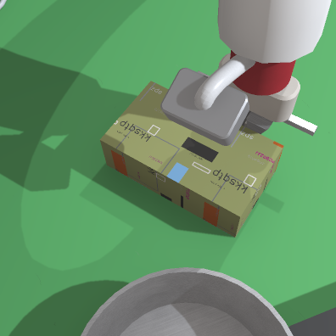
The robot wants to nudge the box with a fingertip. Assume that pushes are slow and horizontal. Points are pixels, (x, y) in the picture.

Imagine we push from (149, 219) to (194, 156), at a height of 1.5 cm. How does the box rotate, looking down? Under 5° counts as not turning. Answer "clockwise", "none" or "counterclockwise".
none
